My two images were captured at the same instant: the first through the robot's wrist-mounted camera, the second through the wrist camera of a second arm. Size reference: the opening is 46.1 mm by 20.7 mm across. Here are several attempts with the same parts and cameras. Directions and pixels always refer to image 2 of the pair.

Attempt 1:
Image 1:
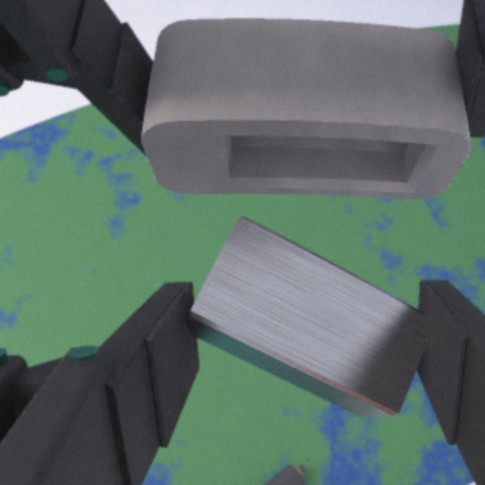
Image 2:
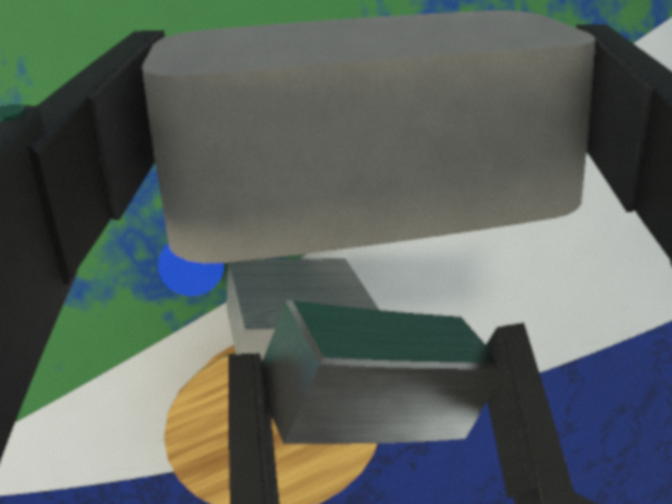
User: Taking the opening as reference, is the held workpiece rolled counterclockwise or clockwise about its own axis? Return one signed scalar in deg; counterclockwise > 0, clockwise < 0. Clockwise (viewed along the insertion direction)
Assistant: -12

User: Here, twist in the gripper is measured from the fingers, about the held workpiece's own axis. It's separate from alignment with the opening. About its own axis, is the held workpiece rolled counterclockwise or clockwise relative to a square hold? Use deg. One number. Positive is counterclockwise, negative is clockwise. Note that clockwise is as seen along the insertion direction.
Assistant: -17

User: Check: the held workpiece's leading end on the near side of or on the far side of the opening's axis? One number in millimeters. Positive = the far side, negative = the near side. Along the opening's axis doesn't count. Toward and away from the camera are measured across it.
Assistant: -4.1

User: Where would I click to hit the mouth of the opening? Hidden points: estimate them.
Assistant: (394, 193)

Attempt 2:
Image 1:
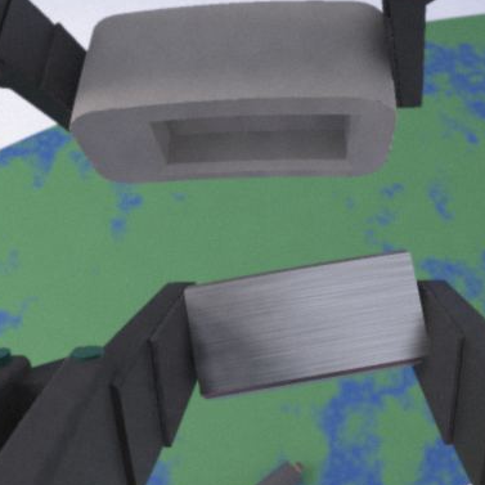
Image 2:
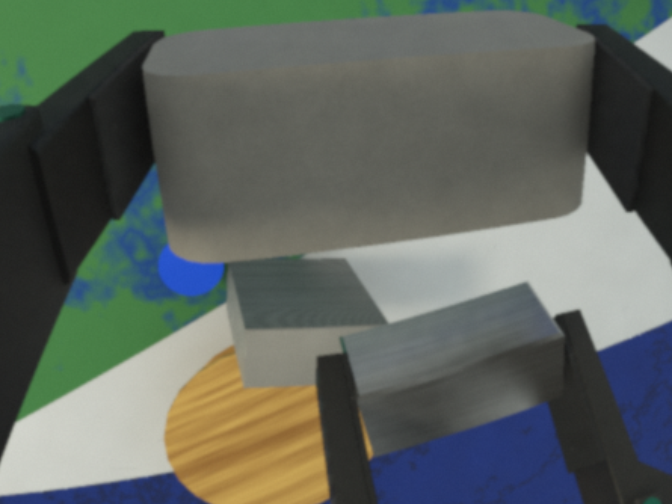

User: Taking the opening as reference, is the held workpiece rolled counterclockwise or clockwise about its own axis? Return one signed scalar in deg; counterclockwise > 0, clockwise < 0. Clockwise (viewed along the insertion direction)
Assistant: 0

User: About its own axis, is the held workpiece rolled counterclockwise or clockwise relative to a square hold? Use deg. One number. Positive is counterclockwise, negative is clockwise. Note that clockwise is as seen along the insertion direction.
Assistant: -1

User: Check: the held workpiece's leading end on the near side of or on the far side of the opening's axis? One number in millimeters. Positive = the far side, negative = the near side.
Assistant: 1.1

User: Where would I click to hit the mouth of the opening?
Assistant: (394, 193)

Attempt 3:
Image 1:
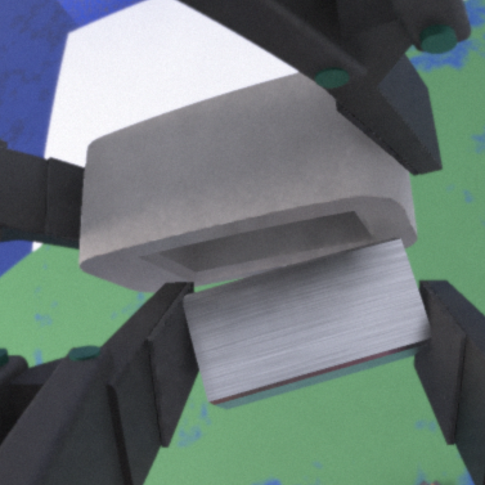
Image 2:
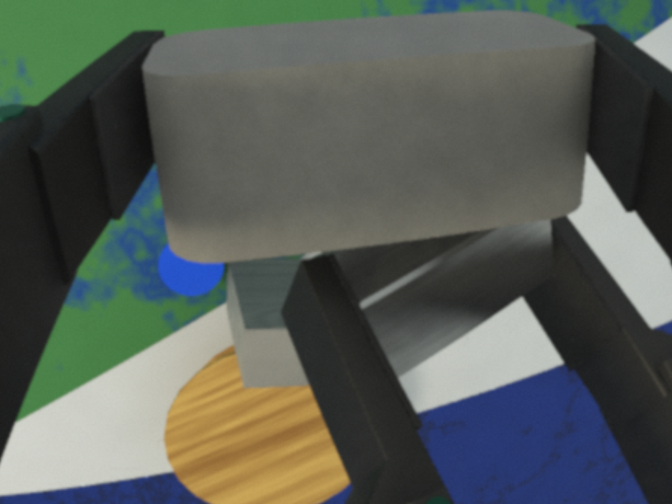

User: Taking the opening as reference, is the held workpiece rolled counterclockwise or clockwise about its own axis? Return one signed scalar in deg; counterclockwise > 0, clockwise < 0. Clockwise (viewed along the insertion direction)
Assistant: -19

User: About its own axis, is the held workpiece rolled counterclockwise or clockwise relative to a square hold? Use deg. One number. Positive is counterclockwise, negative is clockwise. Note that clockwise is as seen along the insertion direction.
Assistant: 0

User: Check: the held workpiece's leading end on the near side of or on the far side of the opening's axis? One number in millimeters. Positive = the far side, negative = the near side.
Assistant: 0.9

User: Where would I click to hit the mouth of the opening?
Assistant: (394, 193)

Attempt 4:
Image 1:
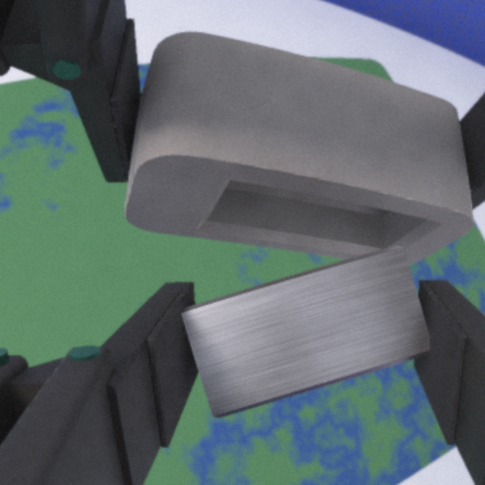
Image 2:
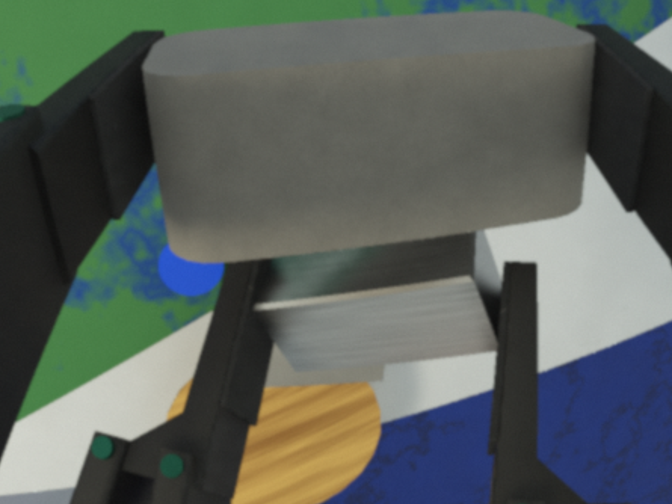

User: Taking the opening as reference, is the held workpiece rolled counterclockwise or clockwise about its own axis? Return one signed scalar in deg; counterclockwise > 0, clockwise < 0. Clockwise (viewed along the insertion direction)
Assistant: 23

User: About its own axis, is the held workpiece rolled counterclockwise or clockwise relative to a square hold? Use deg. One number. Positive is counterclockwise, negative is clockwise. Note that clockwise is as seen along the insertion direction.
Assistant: -2

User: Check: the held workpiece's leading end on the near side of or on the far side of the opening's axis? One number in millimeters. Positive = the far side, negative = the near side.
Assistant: -0.9

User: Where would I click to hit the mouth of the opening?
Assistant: (394, 193)

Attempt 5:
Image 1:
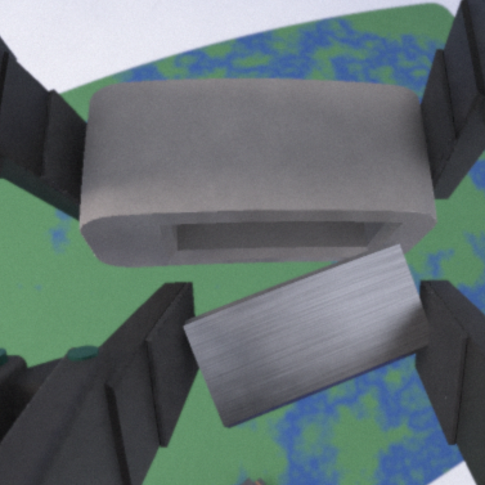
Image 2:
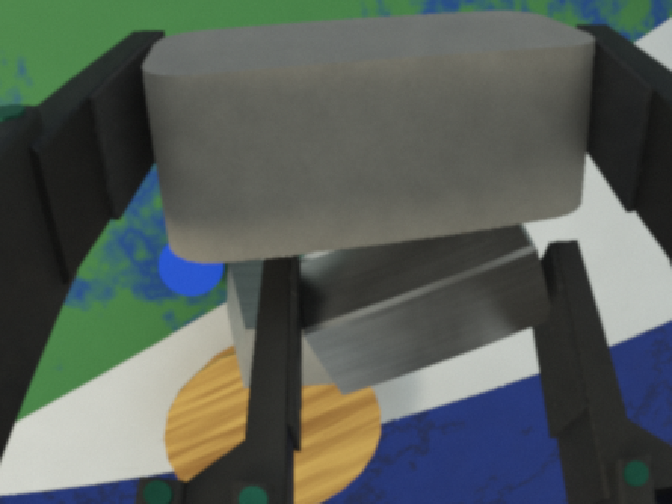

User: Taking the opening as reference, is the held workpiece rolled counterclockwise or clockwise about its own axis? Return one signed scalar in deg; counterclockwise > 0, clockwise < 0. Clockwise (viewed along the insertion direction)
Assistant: 5

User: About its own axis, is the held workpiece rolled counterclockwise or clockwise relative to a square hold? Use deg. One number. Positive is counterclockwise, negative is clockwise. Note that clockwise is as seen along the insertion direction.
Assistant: -7

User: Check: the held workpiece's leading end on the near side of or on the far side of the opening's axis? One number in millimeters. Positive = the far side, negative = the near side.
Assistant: -5.1

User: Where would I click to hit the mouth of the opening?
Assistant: (394, 193)

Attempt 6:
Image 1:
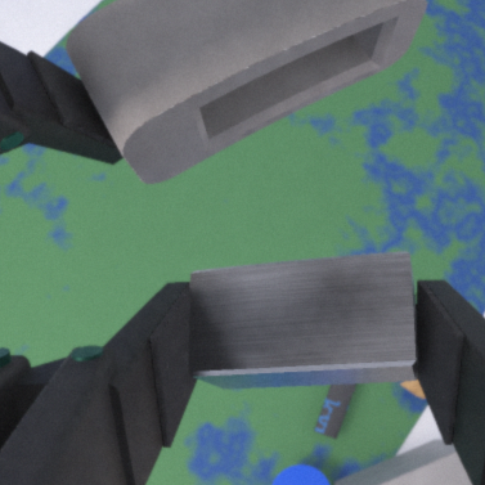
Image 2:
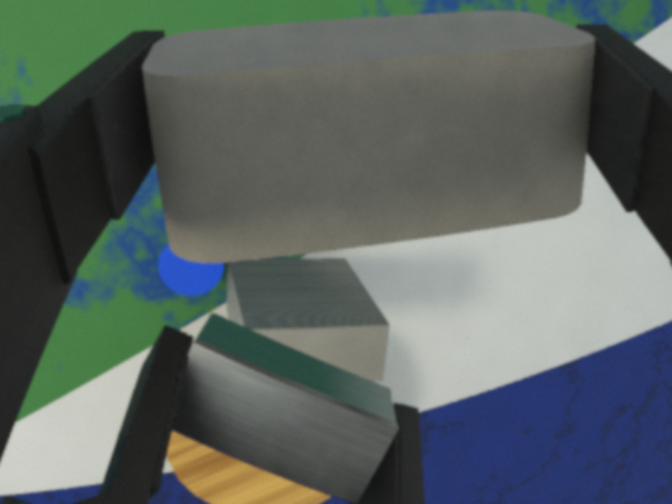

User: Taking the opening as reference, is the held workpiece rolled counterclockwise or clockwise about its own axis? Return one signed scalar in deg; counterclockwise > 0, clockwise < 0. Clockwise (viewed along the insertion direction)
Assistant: 13

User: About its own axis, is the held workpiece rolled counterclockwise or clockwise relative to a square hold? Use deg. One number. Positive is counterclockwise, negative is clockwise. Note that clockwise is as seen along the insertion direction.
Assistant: 13

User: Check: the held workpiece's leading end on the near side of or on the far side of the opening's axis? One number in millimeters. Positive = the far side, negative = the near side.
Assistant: -1.7

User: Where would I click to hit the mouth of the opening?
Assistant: (394, 193)
